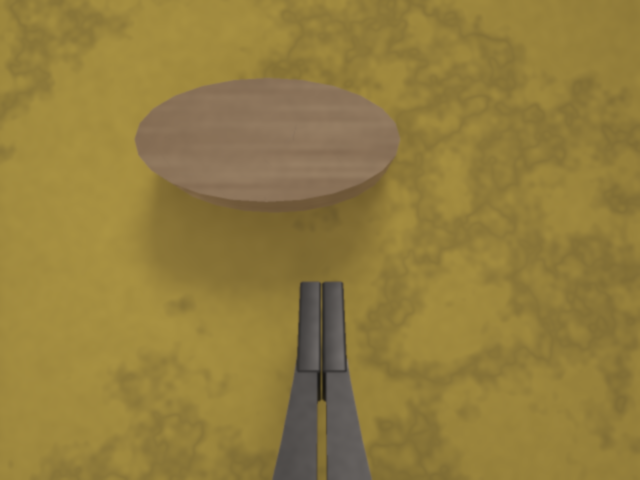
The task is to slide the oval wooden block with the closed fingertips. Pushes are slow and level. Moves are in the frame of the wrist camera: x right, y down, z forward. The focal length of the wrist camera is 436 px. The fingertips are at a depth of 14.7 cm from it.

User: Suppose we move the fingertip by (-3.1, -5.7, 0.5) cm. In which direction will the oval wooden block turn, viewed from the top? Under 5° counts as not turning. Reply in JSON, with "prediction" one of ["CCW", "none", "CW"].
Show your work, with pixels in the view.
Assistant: The push goes from (321, 299) to (232, 134).
In the view, it goes mostly up.
The center of mass is at (271, 149). Projected to the push's height, it's at (269, 145).
The push's line passes left of the center of mass.
Pushing up, left of the center of mass, turns it clockwise.
Answer: {"prediction": "CW"}
